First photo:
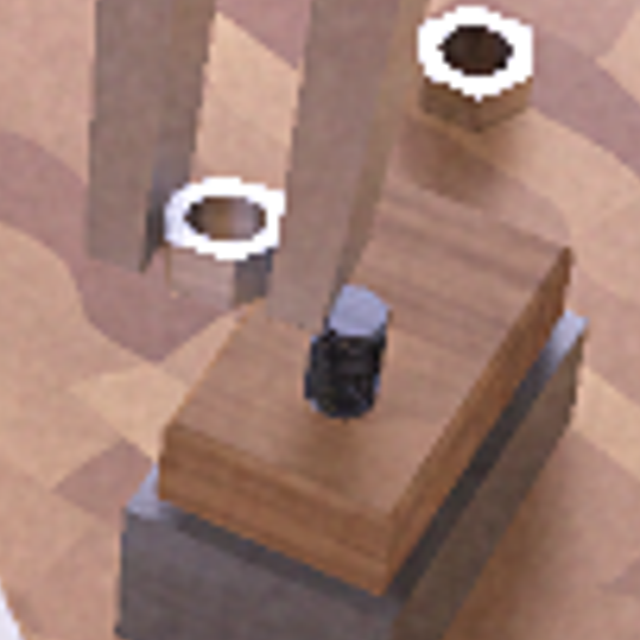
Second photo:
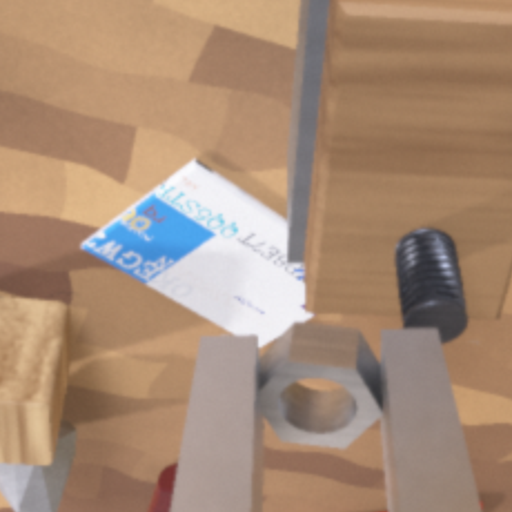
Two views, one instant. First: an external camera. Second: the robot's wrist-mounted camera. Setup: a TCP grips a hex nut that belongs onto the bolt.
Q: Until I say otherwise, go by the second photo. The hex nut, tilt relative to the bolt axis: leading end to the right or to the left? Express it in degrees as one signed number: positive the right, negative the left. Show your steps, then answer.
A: Leading end at (322, 363)
10 mm back along its center line: (314, 428)
If it were straight, that would be at (324, 434)
The difference has a component of 9.2 px to the left
At about 9.12 px/mm, that's 9.2 / 9.12 = 1.0 mm
Its tail end leans asin(1.0 / 10) = 6° that way, so its leading end points to the right
So: 6
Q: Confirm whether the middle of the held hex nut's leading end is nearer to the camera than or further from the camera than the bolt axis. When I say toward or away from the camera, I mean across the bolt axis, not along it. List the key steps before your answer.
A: The second photo: leading end at (322, 363), bolt at (435, 324)
The first photo: leading end at (225, 269), bolt at (352, 311)
Let g be the gap along the axis, d the offset away from the second photo's camera, and s the offset to the right in the second photo
s ≈ -13.7 mm
In the second photo it looks 2.7 mm out along the axis: 0.75 g + 0.66 d + 0.05 s = 2.7
In the first photo it looks 2.1 mm out along the axis: 0.71 g - 0.7 d - 0.11 s = 2.1
Solving: g = 2.8 mm, d = 2.0 mm
So: Further
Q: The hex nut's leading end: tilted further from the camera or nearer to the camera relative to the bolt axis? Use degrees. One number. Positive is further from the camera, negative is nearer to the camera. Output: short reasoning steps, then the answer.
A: If it were straight, the hex nut would be seen about 50° from end-on
It's seen about 44° from end-on
Its tail end leans 50 - 44 = 6° nearer to the camera, so its leading end points further from the camera
So: 6
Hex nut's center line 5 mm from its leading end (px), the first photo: (226, 231)
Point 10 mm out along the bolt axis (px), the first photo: (363, 244)
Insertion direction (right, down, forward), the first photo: [-0.02, 0.77, 0.64]
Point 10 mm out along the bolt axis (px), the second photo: (445, 393)
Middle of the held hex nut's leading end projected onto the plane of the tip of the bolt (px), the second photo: (321, 345)
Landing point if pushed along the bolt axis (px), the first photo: (223, 288)
